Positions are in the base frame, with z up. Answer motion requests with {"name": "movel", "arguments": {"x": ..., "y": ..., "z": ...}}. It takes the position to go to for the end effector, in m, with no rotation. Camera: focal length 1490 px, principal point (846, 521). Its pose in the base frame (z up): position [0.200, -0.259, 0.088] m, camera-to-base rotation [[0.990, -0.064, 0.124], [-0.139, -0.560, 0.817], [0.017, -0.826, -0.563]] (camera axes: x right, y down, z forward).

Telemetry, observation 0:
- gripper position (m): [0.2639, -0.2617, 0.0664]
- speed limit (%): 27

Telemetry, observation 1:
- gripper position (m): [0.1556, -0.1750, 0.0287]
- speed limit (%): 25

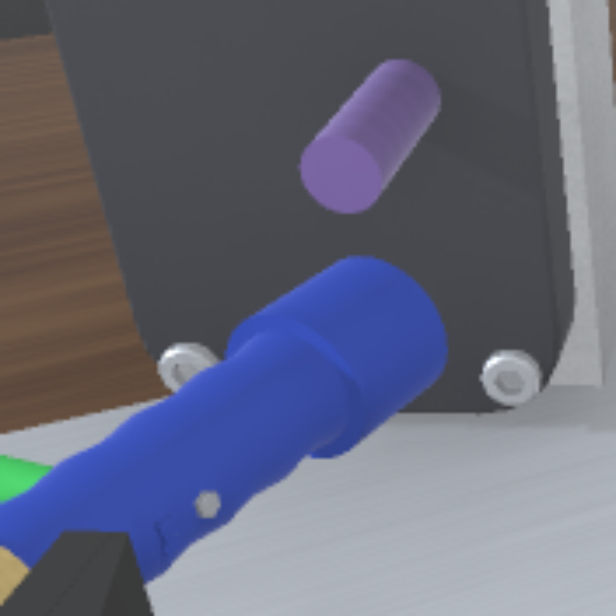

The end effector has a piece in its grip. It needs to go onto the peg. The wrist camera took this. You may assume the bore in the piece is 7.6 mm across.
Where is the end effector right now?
[0.1556, -0.1750, 0.0287]

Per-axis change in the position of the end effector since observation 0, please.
[-0.1083, 0.0867, -0.0377]

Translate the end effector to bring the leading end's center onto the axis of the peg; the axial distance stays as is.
{"name": "movel", "arguments": {"x": 0.1513, "y": -0.1743, "z": 0.0390}}
